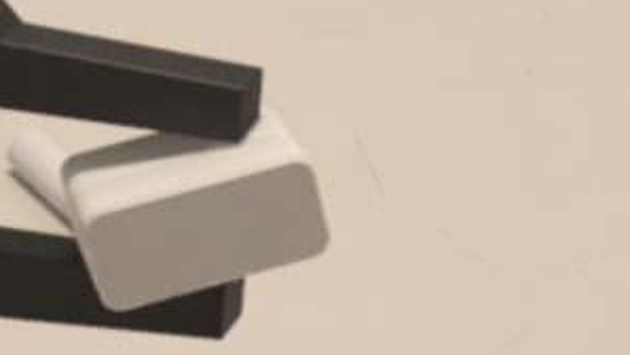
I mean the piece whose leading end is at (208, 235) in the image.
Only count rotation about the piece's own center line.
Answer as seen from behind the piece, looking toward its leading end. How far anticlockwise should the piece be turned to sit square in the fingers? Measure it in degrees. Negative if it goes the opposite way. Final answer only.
18

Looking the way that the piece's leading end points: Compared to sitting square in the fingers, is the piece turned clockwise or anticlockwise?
Clockwise

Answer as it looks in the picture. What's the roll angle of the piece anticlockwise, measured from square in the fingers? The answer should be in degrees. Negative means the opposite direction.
18

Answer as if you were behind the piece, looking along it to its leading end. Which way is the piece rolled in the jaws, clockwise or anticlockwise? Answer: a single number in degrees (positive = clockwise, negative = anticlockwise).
18
